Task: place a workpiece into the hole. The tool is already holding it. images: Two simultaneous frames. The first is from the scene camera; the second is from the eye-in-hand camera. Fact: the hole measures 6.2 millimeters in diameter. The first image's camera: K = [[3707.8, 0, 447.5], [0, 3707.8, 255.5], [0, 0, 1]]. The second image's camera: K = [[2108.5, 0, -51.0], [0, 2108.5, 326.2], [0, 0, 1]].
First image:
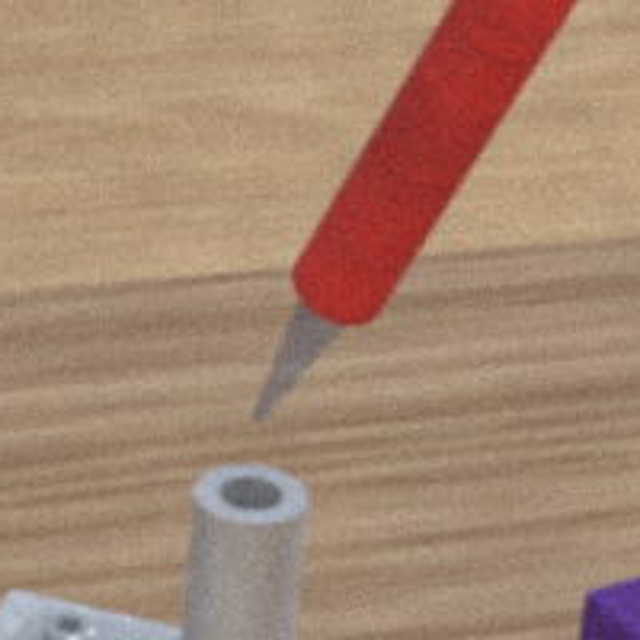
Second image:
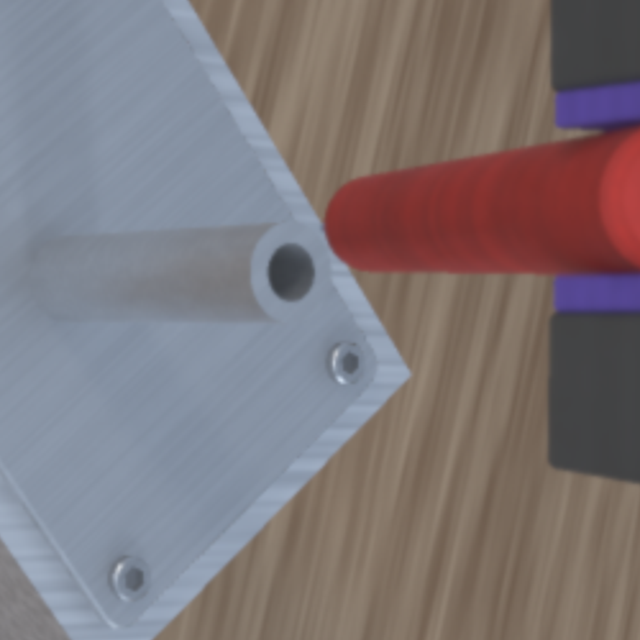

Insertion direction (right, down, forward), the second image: [-0.49, 0.00, 0.87]
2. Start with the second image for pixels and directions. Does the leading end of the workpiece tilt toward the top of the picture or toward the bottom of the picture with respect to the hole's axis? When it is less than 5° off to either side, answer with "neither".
neither
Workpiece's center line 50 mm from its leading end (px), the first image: (479, 57)
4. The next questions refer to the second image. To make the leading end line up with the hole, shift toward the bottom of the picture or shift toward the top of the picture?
Down
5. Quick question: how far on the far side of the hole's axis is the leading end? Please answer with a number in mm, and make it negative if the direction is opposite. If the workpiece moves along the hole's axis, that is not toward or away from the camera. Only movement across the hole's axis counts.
-5.0
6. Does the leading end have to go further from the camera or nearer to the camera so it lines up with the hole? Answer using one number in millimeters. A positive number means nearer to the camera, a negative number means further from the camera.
-5.0
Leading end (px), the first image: (257, 417)
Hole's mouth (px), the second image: (291, 272)
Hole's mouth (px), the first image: (250, 493)
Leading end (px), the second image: (325, 227)
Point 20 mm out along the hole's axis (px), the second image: (422, 268)
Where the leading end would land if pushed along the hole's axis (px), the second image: (251, 231)
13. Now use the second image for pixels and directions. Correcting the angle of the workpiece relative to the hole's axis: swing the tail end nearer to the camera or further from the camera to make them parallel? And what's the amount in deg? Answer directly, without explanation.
Further, 27°
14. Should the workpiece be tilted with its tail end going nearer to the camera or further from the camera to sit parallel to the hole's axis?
Further
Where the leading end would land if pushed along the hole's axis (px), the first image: (246, 530)
